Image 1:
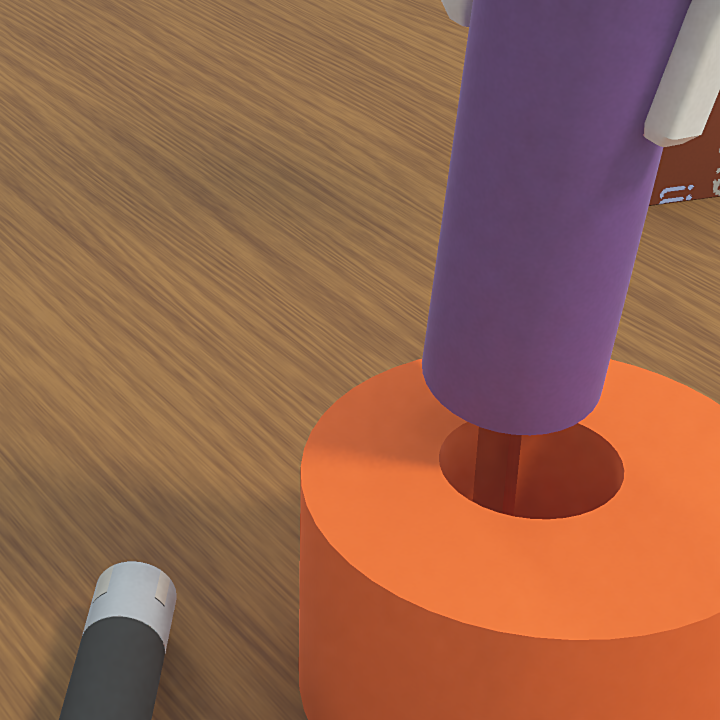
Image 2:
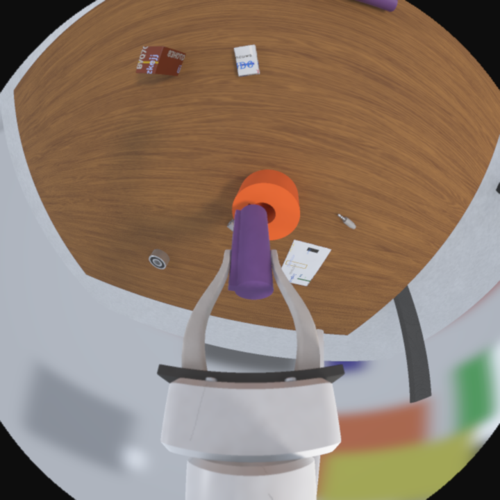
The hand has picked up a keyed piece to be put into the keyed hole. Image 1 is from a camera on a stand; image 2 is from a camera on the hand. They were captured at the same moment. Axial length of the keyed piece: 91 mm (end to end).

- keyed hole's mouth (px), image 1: x=531, y=462
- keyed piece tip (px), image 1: x=512, y=371
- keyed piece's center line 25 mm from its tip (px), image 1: x=536, y=248
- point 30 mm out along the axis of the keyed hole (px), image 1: x=548, y=299
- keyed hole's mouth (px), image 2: x=262, y=213
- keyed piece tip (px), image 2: x=253, y=215
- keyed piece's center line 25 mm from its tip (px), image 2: x=253, y=231
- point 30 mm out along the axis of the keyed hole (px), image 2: x=259, y=229
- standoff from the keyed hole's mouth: 11 mm
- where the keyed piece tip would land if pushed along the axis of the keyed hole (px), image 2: x=254, y=210
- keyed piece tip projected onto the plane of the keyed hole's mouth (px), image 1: x=506, y=429
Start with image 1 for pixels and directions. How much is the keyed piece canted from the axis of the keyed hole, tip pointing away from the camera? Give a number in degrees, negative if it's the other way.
9
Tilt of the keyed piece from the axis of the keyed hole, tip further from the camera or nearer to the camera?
further
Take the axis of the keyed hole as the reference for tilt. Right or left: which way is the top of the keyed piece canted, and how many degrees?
Right, 4 degrees
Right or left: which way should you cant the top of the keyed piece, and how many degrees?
Left, 4 degrees
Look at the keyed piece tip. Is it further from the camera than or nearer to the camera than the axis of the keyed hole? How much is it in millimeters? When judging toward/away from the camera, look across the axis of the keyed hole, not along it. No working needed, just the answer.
9 mm further
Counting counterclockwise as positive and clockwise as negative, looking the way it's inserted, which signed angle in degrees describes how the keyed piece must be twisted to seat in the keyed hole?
-13°
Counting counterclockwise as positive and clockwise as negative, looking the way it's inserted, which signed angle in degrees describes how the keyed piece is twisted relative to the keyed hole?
13°
